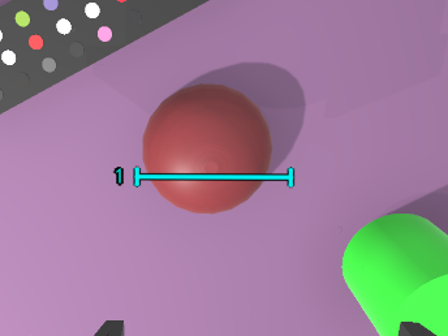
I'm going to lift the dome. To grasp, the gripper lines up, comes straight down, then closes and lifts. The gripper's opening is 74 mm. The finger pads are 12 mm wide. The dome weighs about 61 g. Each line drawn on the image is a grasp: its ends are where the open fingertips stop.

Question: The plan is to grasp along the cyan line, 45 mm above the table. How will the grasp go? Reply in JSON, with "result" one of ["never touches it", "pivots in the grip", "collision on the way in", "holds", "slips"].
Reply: {"result": "never touches it"}
